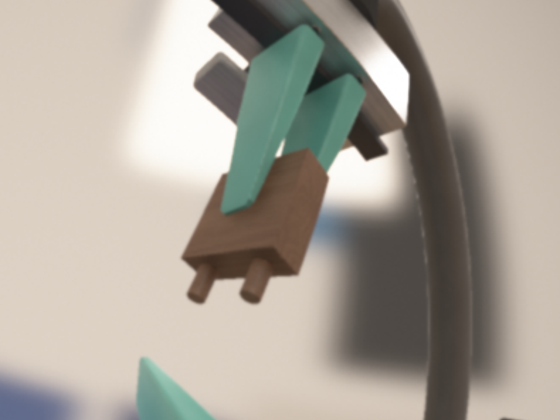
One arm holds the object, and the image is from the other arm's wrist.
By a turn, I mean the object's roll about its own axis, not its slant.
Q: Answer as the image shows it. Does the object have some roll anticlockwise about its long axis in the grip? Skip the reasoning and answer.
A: no
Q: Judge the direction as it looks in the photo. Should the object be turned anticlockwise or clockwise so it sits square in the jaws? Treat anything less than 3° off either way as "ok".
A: anticlockwise
